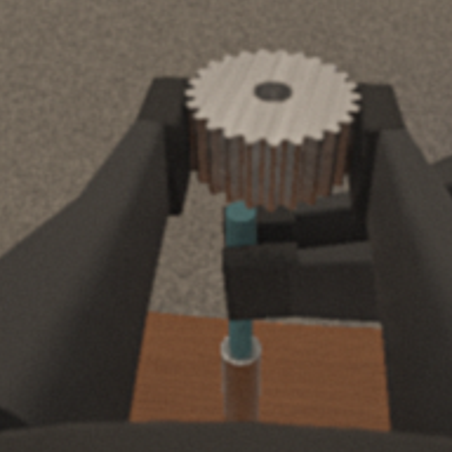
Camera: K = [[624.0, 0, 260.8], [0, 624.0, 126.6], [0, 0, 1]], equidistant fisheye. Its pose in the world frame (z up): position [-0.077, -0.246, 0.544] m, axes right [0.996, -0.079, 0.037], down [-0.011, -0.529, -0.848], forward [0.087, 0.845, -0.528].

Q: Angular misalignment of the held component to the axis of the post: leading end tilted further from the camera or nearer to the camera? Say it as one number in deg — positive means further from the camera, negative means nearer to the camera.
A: 1.8
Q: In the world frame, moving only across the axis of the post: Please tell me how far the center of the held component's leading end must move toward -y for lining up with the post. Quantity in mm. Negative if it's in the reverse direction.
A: -11.5
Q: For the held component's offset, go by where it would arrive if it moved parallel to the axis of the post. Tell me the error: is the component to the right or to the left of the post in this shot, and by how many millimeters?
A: To the right, 6.1 millimeters
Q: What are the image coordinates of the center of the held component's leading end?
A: (270, 155)
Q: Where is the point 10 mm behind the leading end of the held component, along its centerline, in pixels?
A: (272, 113)
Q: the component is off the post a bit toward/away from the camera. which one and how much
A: toward, 11.1 mm
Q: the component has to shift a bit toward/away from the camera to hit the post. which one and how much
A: away, 11.1 mm
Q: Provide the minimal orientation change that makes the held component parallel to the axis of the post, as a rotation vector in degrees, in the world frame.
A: [-2, 0, 0]
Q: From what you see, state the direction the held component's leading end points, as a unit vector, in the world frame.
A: [0.02, 0.07, -1.00]
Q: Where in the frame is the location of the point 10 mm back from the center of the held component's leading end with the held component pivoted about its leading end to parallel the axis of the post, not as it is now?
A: (271, 112)
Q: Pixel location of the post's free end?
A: (240, 211)
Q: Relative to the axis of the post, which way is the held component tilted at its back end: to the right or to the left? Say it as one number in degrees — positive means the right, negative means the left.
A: 0.3
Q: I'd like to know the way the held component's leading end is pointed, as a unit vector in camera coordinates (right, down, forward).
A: [-0.02, 0.81, 0.59]
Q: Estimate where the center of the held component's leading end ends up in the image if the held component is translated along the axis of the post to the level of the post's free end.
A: (267, 245)
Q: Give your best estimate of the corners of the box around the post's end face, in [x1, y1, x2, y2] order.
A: [225, 201, 255, 221]
